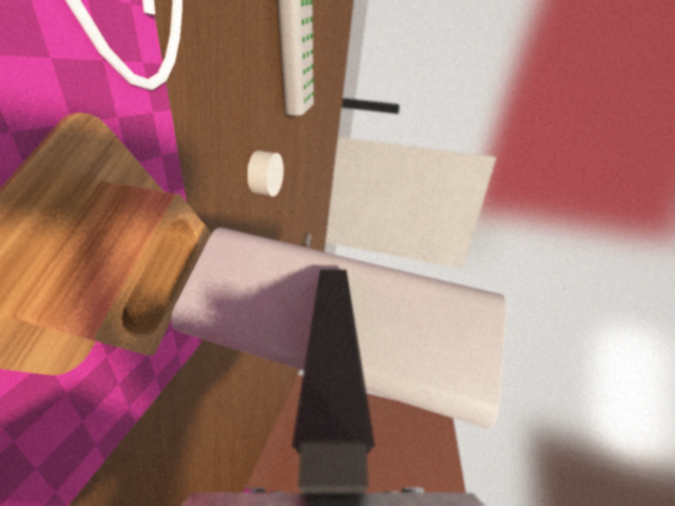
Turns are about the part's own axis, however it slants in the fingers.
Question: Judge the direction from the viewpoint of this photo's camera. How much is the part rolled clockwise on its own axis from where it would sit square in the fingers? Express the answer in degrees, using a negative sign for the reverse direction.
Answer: -14.3

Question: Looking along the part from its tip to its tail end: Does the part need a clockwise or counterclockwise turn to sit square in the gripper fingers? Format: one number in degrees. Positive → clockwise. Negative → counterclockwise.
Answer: -14.3

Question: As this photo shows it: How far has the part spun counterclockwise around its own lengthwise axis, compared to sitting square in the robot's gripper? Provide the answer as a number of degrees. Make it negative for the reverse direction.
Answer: 14.3

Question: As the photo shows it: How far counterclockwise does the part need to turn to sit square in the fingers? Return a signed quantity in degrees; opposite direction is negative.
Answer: -14.3
